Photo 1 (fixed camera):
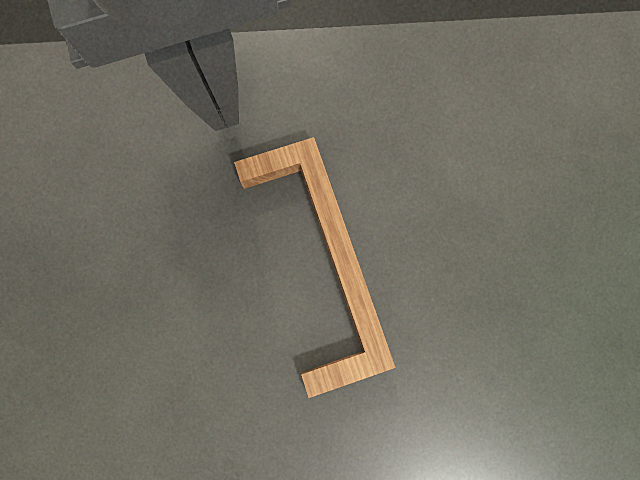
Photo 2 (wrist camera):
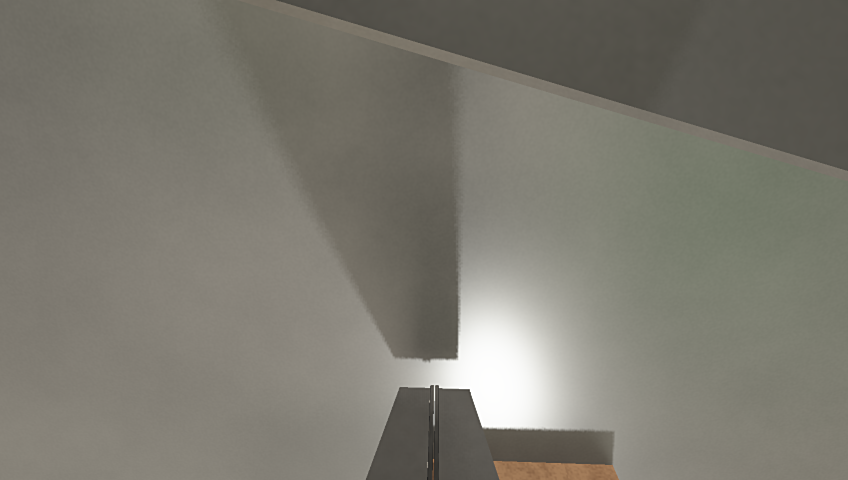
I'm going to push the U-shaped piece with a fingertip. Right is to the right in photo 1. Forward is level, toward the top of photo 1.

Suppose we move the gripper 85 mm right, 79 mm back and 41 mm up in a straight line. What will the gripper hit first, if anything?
Nothing
